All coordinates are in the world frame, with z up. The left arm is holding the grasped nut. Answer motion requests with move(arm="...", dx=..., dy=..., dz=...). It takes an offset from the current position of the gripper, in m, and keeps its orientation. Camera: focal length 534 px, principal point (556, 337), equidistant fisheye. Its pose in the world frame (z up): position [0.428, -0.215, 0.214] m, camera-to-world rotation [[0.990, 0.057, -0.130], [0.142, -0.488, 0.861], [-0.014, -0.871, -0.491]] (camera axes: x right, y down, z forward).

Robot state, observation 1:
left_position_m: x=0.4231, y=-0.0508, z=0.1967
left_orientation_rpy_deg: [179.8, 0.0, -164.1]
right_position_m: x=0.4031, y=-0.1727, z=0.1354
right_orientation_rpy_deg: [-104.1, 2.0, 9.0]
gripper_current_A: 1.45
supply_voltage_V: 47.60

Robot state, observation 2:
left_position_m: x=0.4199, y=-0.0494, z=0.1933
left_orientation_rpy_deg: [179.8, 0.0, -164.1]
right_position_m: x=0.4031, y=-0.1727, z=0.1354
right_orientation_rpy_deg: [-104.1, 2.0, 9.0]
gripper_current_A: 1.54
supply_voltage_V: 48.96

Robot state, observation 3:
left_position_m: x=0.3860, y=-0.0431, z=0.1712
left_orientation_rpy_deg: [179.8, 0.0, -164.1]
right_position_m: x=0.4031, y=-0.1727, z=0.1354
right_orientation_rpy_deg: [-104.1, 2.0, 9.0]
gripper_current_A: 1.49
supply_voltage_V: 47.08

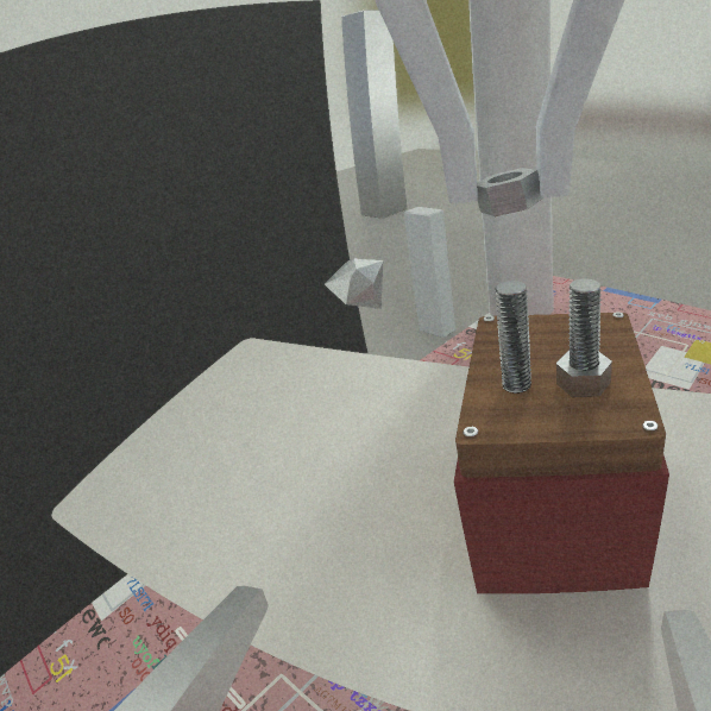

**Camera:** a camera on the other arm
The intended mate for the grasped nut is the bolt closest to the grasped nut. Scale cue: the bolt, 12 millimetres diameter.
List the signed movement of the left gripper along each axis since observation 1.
x=-0.0371, y=0.0077, z=-0.0255

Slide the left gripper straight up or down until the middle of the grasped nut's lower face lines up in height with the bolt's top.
move(arm="left", dx=0.0000, dy=0.0000, dz=-0.0310)
